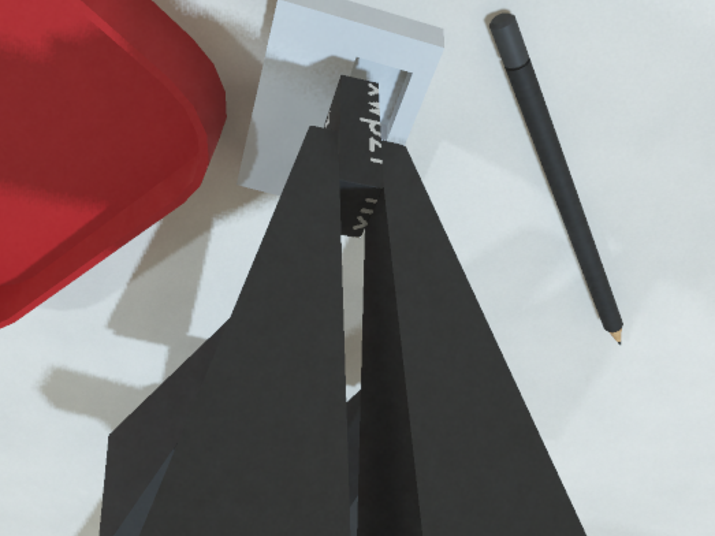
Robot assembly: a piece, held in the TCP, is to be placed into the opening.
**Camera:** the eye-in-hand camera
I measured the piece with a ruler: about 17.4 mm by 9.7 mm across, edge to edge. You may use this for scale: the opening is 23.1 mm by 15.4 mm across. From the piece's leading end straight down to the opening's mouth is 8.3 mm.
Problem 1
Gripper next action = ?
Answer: Tilt the piece's rear end 5.3° left and 5.9° closer to the camera, pivoting on its tip. Move the piece 5.5 mm right and 3.3 mm farther from the camera. Then slide it straight in.

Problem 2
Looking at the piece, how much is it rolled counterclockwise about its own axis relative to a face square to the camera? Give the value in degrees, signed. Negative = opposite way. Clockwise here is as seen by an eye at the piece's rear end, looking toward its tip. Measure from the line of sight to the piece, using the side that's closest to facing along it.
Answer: -15.5
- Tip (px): (350, 104)
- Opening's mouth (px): (372, 100)
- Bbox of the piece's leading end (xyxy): [323, 74, 378, 132]
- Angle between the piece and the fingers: 0.0°
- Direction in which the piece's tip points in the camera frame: [-0.01, -0.70, 0.72]
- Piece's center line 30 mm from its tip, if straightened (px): (339, 177)
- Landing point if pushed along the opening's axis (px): (353, 87)
